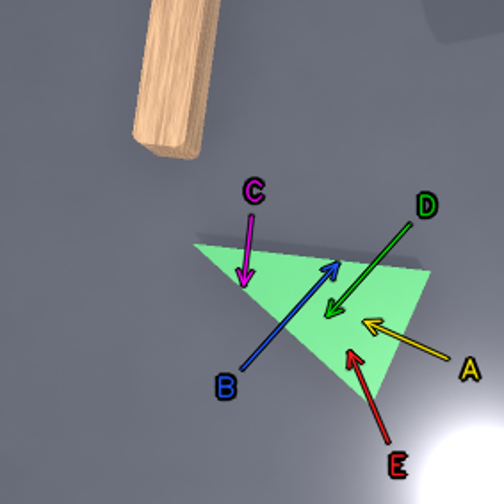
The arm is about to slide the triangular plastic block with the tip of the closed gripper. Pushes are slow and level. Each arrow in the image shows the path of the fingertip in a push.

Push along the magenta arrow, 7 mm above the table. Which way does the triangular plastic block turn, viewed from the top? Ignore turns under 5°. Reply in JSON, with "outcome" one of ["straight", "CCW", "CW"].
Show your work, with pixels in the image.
The push goes from [251, 215] to [243, 284].
In the image, it goes mostly down.
The center of mass is at [332, 306].
The push's line passes left of the center of mass.
Pushing down, left of the center of mass, turns it counterclockwise.
Answer: {"outcome": "CCW"}
